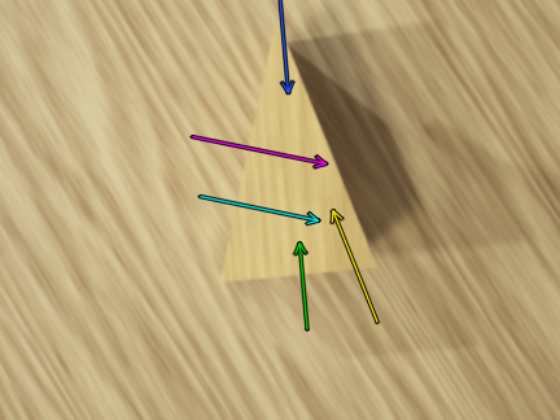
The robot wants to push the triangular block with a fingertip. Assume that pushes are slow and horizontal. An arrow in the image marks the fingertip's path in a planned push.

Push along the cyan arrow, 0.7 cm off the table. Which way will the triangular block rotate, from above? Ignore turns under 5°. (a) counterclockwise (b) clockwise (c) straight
a
